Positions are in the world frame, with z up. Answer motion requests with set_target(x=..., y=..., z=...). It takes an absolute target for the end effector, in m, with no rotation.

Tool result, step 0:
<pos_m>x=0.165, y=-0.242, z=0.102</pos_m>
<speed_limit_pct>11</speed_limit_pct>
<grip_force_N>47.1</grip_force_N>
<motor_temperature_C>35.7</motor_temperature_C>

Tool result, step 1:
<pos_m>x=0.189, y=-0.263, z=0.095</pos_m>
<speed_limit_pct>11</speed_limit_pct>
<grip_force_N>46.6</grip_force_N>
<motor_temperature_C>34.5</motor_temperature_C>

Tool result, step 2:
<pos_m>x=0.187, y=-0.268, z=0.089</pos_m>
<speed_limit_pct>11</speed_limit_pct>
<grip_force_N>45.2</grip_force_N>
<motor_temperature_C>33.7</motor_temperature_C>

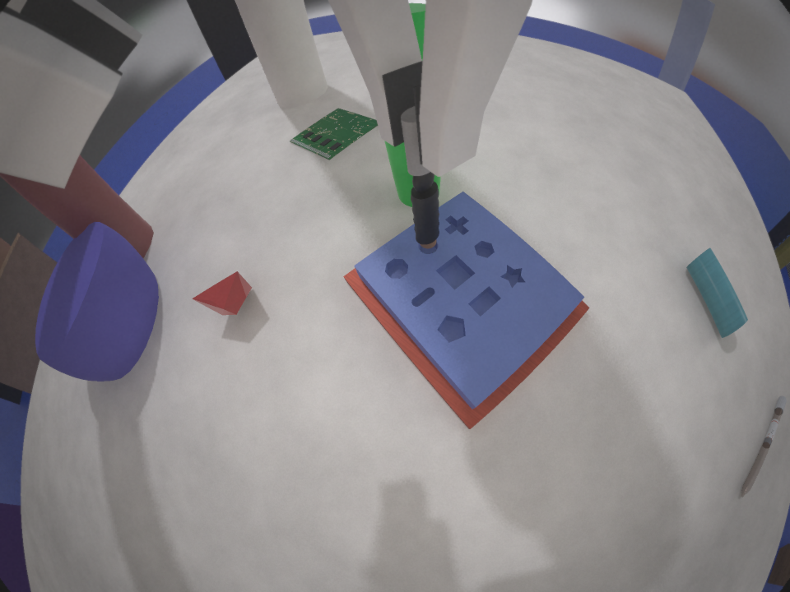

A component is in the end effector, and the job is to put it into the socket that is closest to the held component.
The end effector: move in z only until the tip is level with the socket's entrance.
set_target(x=0.187, y=-0.268, z=0.082)
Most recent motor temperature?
33.7 C
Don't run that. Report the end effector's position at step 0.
x=0.165, y=-0.242, z=0.102
